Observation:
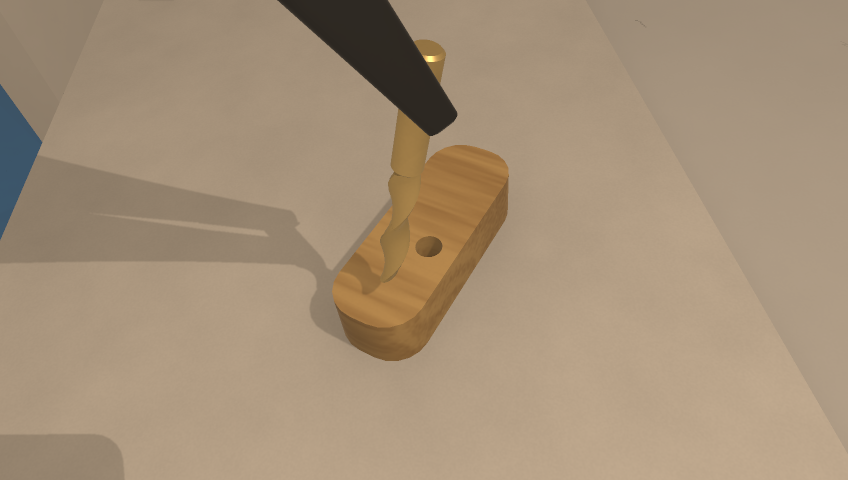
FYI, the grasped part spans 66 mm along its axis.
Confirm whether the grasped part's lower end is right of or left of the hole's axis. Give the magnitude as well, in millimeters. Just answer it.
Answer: left, 12.1 mm
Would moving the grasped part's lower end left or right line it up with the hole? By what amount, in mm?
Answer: right, 12.1 mm
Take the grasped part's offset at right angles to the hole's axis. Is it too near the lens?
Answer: Yes
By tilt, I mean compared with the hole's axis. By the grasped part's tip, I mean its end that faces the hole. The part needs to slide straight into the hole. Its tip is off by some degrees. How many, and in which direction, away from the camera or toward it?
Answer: 1.8 degrees, toward the camera.
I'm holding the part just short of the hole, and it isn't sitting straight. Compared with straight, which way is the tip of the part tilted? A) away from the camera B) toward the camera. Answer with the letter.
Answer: B
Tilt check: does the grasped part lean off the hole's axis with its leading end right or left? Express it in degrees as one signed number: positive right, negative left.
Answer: -13.6
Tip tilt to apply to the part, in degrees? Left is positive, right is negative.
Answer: -13.6°
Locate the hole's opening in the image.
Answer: (428, 246)
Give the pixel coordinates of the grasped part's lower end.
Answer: (389, 273)
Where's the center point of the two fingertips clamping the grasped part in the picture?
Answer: (428, 101)
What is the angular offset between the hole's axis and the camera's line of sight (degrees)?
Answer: 39.8°
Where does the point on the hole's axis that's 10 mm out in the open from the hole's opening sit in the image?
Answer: (426, 224)
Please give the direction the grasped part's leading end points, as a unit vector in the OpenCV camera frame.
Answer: [-0.15, 0.69, 0.71]
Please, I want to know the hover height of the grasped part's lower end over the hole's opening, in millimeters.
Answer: 10.7 mm
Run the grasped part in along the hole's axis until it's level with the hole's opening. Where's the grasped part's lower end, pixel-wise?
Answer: (394, 296)
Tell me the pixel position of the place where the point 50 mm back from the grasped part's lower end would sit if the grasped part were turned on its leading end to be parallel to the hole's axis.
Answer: (359, 126)
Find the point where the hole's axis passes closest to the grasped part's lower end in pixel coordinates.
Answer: (425, 222)
